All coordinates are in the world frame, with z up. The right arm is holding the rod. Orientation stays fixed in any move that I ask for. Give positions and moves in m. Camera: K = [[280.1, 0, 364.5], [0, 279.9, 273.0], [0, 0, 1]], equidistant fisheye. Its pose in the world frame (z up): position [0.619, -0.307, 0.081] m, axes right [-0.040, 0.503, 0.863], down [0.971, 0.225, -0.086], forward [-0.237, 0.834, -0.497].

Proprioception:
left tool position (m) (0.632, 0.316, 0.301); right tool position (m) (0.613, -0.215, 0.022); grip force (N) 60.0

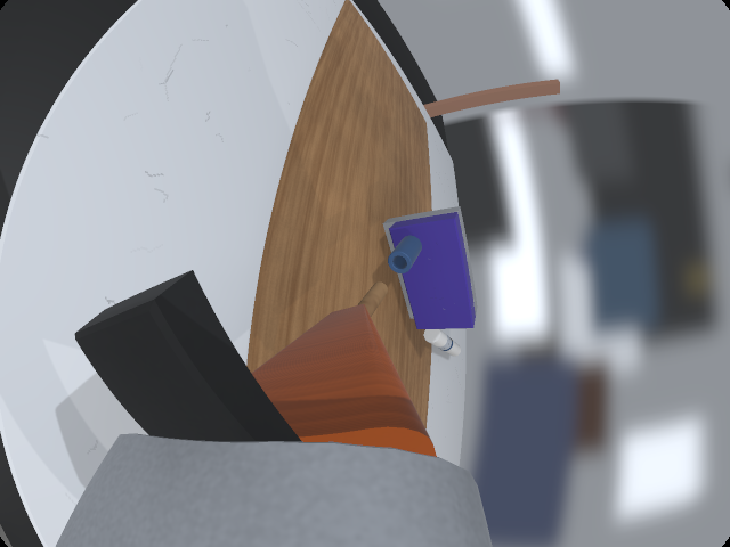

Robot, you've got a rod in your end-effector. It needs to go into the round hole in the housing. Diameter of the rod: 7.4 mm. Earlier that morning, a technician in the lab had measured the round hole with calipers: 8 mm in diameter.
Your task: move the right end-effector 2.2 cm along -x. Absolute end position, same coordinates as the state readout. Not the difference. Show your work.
Now at (0.613, -0.215, 0.022)
Move by (-0.022, 0.000, 0.000)
x: 0.613 - 0.022 = 0.591
y: -0.215 + 0.000 = -0.215
z: 0.022 + 0.000 = 0.022
So: (0.591, -0.215, 0.022)
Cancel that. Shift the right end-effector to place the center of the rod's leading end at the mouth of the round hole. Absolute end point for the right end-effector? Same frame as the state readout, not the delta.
(0.595, -0.194, 0.022)
